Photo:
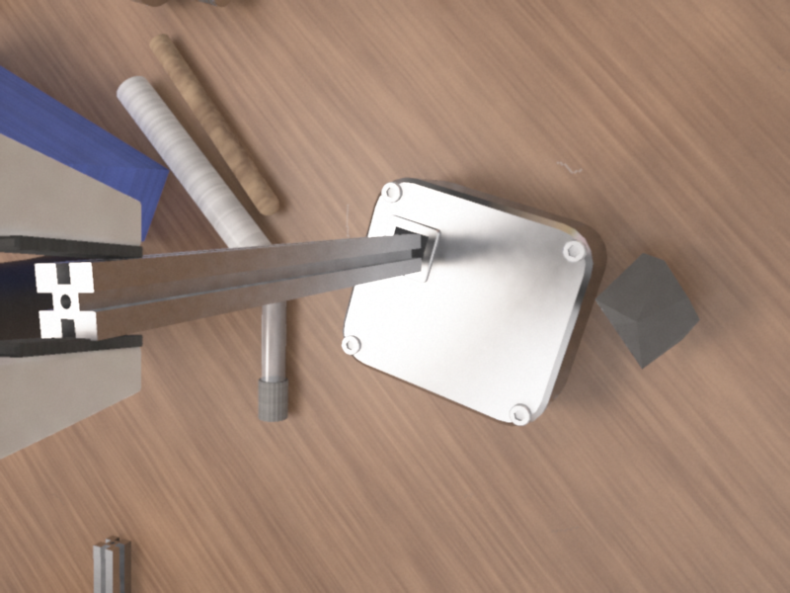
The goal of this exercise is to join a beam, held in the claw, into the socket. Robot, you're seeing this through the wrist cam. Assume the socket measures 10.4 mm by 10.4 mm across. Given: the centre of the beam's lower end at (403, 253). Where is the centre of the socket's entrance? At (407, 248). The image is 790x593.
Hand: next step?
Turn the beam 19.2° clockwise, as seen from its back end. Move the beam 1 mm toward the top of the picture and 2 mm away from the viewer. Then slide it straight in.

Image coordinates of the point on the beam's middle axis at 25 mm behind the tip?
(361, 259)

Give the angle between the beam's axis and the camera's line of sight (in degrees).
23.9

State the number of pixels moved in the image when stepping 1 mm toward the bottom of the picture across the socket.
3.6

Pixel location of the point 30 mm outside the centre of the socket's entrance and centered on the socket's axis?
(357, 255)

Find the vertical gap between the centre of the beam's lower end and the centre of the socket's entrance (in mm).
7

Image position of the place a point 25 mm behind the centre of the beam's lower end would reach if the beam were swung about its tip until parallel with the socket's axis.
(361, 259)

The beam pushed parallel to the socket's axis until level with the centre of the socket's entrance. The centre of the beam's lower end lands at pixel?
(414, 251)

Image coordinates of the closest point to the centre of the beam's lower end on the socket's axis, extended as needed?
(396, 250)

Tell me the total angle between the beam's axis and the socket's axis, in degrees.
0.0
